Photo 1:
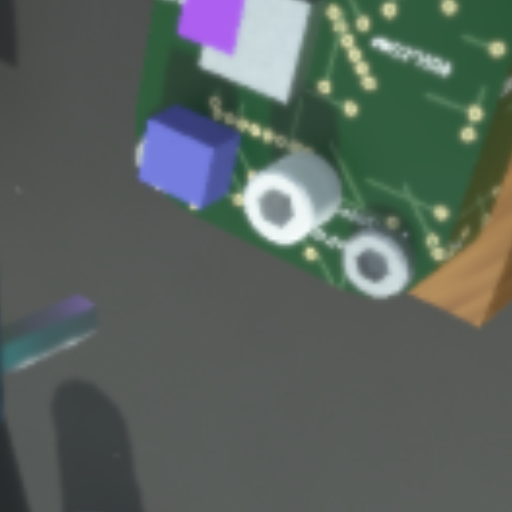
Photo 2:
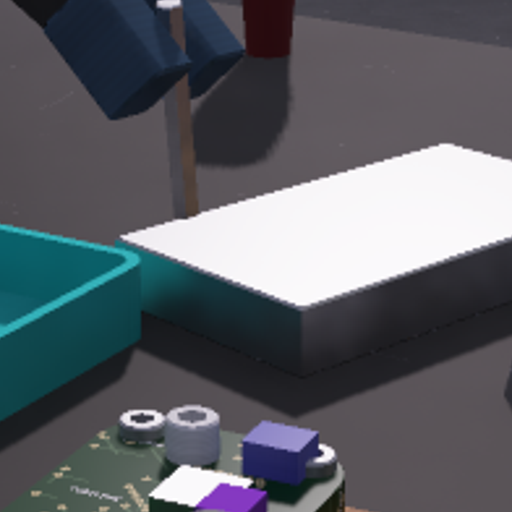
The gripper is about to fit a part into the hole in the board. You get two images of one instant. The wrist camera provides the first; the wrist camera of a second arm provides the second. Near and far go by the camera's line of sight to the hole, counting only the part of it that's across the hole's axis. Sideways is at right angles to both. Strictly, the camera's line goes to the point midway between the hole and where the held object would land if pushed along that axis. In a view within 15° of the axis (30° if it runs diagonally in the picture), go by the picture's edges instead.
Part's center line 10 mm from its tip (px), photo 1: [7, 349]
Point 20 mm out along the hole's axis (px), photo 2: [190, 280]
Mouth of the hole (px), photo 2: [192, 416]
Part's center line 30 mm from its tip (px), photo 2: [168, 5]
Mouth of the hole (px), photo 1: [275, 207]
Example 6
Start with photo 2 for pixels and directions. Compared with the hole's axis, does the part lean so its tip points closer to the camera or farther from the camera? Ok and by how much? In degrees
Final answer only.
Farther, 7°
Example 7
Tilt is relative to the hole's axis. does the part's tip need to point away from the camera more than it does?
no
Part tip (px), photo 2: [186, 214]
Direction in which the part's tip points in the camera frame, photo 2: [0.10, 0.93, 0.36]
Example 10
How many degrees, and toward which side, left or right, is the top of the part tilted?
4 degrees, left
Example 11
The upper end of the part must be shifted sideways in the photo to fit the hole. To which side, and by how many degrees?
Right, 4°
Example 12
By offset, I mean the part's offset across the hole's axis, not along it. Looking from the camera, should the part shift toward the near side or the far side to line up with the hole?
Far side
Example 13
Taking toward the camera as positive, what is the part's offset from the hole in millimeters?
1 mm
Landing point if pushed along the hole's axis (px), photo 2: [188, 419]
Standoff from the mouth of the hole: 30 mm
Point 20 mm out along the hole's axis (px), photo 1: [151, 284]
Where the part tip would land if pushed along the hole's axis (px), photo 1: [277, 196]
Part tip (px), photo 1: [83, 315]
